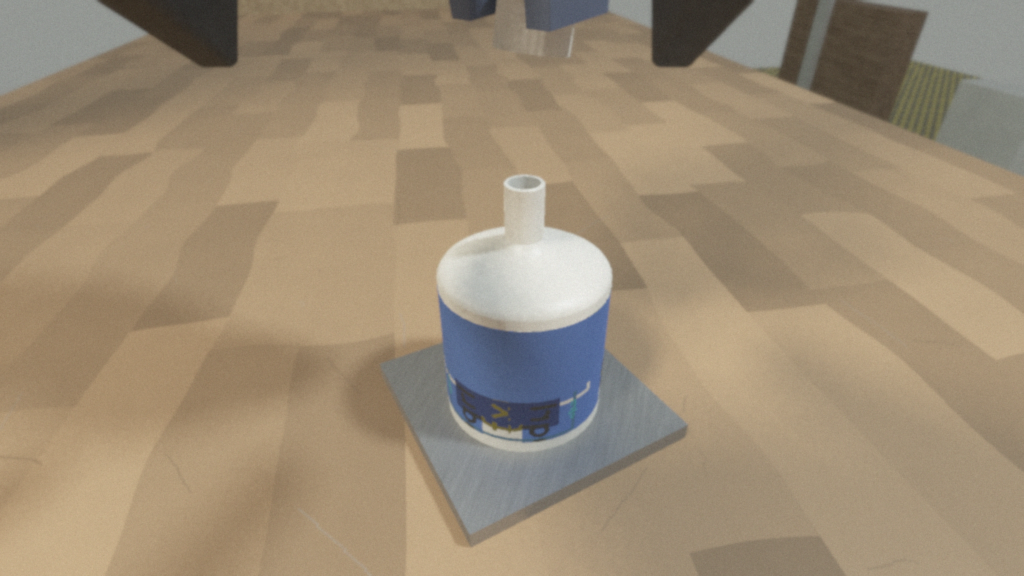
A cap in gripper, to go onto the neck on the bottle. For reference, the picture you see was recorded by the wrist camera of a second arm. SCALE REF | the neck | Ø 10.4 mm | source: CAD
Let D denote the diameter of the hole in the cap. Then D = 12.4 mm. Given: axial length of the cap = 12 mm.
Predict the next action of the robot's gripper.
Swing the cap's top 7° to the left and 6° nearer to the camera, pivoting on its lower end. Shift the cap 1.3 mm to the left and 2.6 mm further from the camera. Then push it straight on.
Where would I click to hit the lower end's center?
(531, 51)
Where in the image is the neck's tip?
(524, 182)
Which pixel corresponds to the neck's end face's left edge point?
(503, 182)
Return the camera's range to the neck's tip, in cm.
13.9 cm
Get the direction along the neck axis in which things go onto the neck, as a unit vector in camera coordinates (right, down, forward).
[0.01, 0.83, 0.55]
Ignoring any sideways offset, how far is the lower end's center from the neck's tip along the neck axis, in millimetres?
31.2 mm
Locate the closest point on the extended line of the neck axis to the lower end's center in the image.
(525, 49)
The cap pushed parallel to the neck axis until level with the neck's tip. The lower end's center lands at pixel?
(529, 186)
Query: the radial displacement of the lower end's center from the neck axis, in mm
2.9
